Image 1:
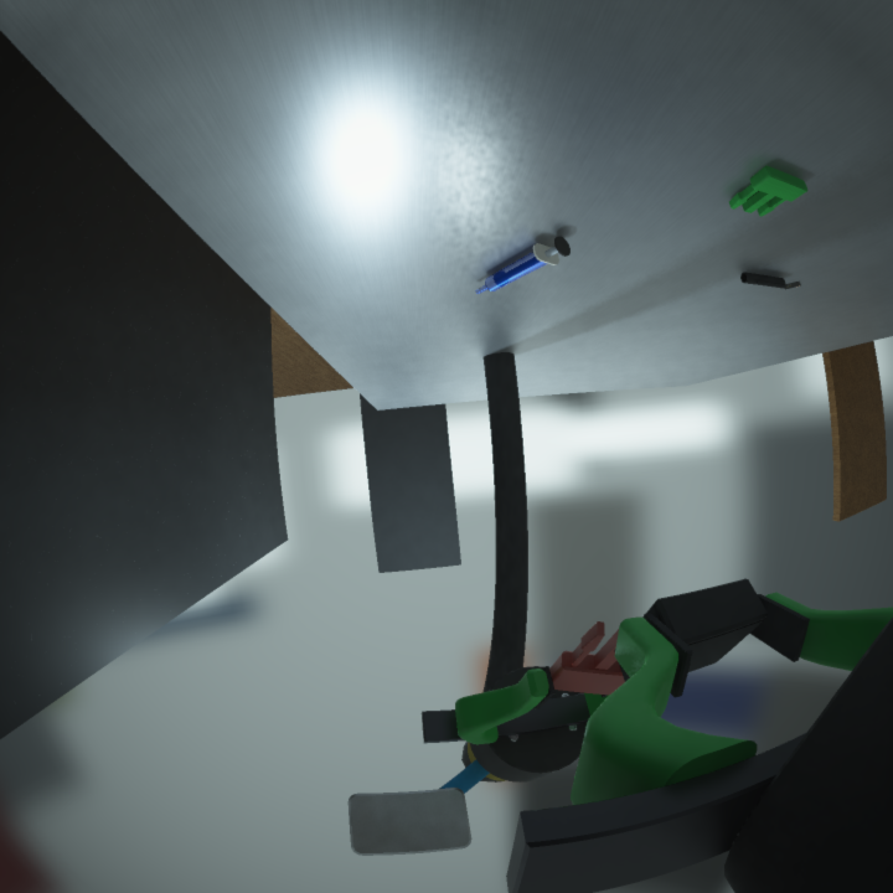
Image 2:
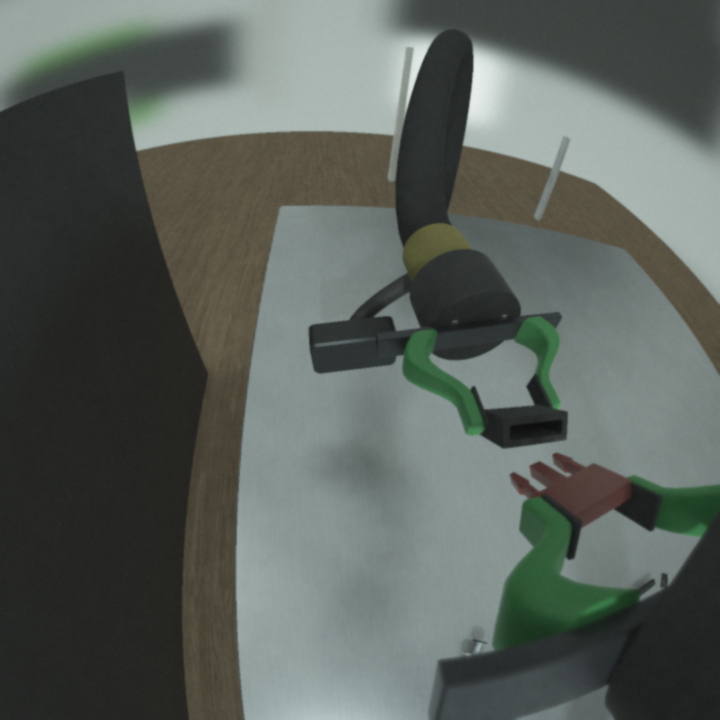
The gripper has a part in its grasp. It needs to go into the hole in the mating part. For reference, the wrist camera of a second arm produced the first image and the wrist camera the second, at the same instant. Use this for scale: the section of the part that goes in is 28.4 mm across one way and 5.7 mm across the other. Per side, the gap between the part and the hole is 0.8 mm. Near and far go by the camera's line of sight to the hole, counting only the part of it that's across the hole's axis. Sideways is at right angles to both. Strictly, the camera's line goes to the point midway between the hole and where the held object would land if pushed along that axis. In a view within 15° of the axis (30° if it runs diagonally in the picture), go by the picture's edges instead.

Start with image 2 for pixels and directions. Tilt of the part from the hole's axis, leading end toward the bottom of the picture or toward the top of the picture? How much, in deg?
up, 1 degree
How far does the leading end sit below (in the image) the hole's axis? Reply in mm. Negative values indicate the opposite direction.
+16.4
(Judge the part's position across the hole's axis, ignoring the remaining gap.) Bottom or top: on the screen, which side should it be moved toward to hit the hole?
top
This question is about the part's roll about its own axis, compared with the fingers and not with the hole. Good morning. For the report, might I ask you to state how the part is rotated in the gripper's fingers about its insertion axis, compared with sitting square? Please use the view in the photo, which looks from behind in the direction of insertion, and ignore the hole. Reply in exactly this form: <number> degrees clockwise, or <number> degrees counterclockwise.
17 degrees counterclockwise
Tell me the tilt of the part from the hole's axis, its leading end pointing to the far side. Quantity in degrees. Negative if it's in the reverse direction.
+2
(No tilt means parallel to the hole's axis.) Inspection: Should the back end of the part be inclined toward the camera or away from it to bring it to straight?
The back end should be inclined 2° away from the camera.
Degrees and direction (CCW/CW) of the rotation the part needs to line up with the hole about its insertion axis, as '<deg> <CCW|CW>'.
17 CW
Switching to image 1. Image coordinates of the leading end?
[630, 632]
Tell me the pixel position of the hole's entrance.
[668, 657]
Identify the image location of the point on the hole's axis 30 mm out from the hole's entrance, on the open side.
[629, 691]
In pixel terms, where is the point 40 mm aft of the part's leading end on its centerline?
[587, 676]
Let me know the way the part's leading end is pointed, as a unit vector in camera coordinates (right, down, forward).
[0.11, -0.80, -0.60]
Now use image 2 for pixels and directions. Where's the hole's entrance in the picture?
[537, 429]
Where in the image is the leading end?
[534, 468]
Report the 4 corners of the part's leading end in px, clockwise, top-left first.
[509, 473], [556, 451], [558, 462], [511, 484]
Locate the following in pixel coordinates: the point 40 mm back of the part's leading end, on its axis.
[583, 500]
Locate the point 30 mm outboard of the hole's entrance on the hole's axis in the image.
[573, 443]
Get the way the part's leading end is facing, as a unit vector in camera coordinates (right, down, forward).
[0.04, 0.01, 1.00]
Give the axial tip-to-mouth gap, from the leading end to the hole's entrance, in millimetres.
8.4 mm
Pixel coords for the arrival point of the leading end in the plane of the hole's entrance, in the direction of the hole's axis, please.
[526, 463]
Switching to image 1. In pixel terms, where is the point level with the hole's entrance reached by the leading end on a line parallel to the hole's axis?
[640, 620]
